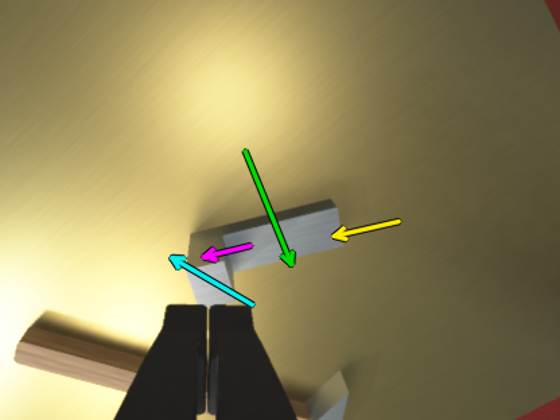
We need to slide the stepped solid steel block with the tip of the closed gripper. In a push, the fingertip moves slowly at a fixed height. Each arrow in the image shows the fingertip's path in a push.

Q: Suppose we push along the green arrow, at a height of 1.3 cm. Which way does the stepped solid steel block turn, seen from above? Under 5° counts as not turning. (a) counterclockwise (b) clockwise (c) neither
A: b
